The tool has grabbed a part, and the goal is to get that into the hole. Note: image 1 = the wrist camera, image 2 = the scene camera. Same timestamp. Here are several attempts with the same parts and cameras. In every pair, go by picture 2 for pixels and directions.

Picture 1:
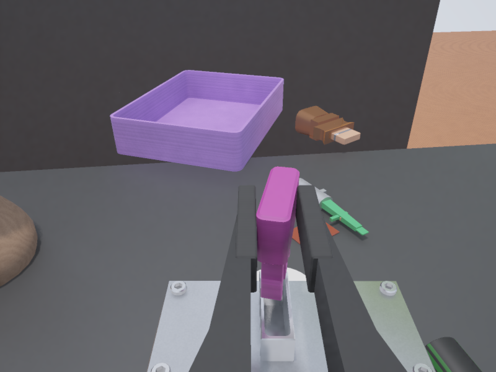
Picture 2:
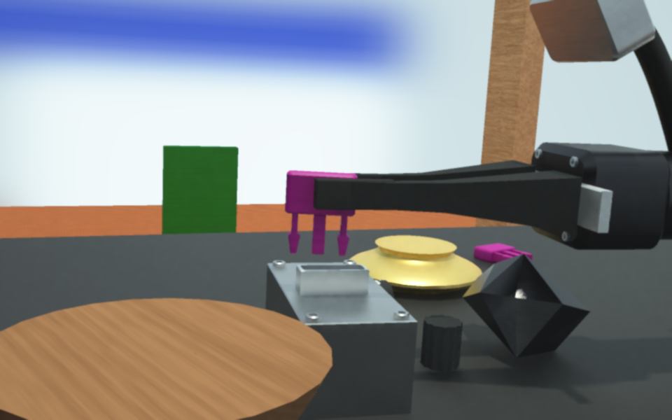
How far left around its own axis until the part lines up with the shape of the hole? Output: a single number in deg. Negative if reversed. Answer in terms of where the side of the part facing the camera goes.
-12
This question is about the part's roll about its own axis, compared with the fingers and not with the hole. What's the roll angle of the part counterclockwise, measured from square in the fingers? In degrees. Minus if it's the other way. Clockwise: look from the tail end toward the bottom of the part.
-12

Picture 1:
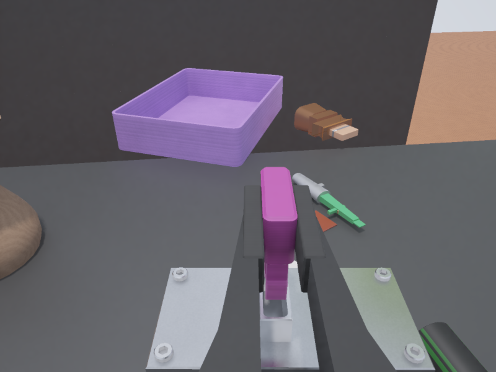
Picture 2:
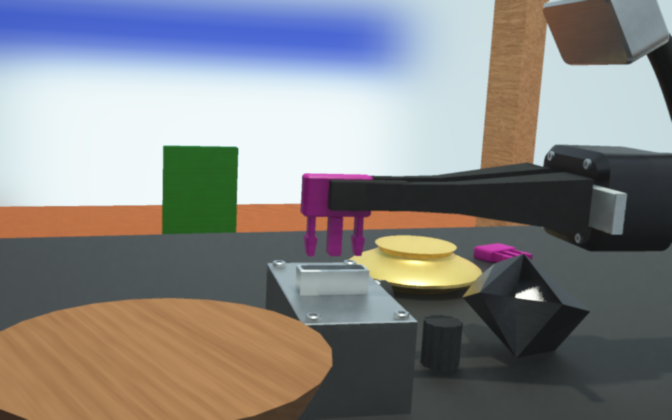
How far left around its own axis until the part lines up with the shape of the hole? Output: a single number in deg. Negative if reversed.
0
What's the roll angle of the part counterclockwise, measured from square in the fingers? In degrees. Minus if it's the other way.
0

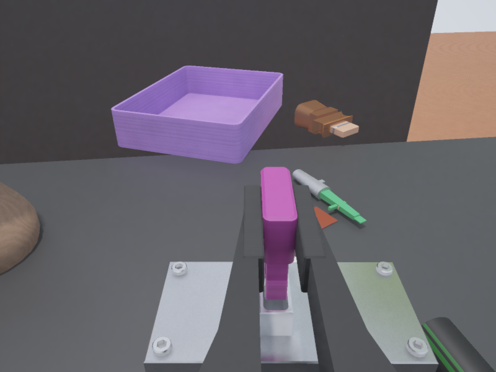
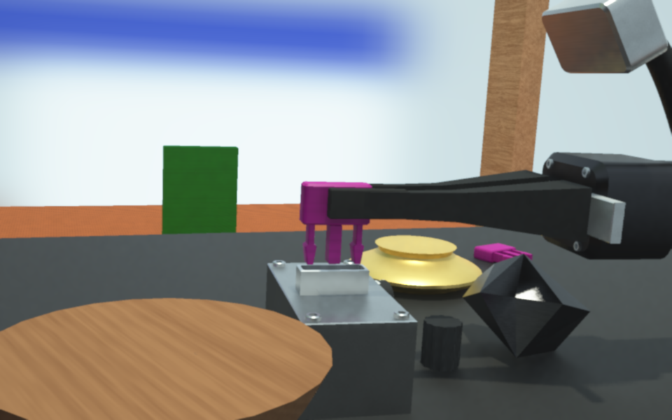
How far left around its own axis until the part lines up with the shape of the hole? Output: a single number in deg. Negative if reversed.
0
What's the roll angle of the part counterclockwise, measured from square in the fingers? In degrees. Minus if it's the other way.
0

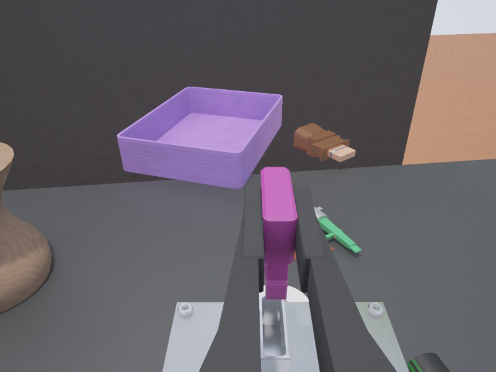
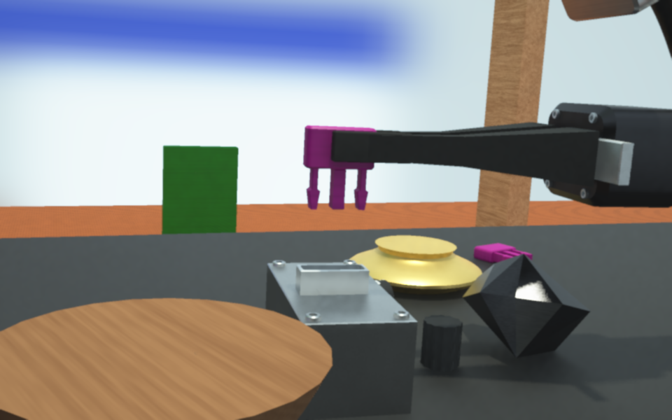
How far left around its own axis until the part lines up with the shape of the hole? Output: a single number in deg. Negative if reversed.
0
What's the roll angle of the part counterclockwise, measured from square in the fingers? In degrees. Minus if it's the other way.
0
